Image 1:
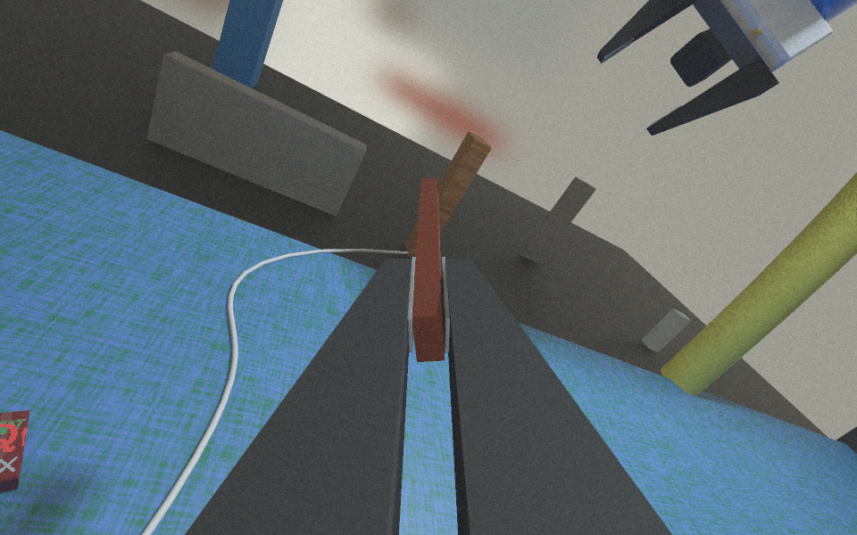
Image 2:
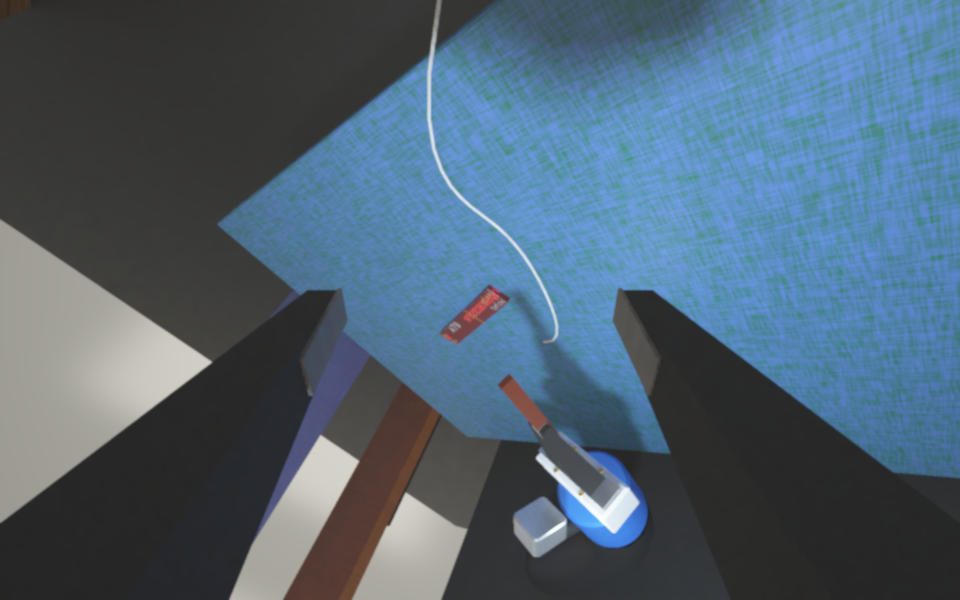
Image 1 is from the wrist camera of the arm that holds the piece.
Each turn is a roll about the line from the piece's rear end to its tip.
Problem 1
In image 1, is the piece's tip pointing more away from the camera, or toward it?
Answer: Away
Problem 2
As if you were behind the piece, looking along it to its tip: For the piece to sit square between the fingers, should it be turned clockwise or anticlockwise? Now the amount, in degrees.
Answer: 4° clockwise
